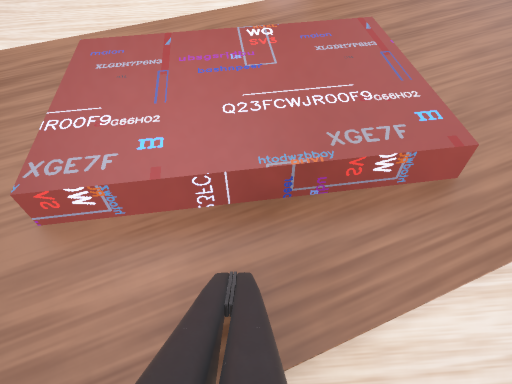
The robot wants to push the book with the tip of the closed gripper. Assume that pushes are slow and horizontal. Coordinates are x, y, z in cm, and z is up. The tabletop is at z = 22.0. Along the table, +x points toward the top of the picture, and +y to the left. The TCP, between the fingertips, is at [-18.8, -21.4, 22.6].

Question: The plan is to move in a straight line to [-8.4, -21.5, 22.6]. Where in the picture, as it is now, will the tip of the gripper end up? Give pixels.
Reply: [242, 106]

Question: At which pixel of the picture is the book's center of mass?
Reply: [241, 98]

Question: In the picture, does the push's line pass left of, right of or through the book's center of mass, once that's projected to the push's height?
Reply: Through it

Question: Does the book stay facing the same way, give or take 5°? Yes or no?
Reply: Yes

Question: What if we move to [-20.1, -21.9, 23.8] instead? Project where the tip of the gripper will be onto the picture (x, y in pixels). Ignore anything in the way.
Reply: [246, 297]

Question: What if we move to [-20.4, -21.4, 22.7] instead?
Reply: [231, 317]

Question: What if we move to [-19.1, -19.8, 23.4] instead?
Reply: [184, 274]
